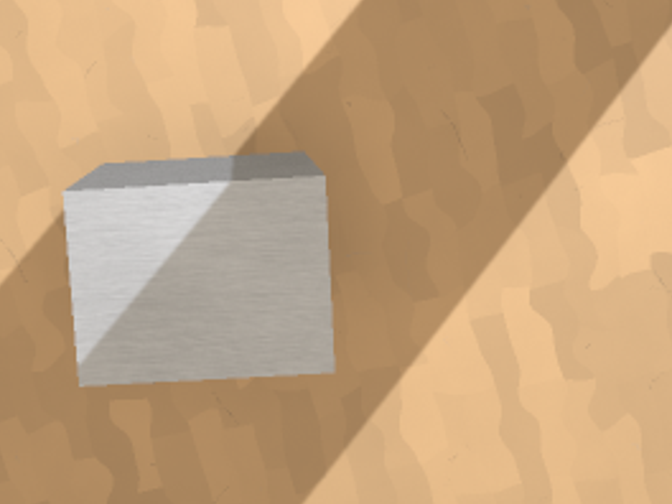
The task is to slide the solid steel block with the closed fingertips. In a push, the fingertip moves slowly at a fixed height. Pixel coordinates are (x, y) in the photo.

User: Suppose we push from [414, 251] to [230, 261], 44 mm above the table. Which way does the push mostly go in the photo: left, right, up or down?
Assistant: left

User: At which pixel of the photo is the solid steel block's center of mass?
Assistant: [204, 255]

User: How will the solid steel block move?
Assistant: It slides along with almost no turn.
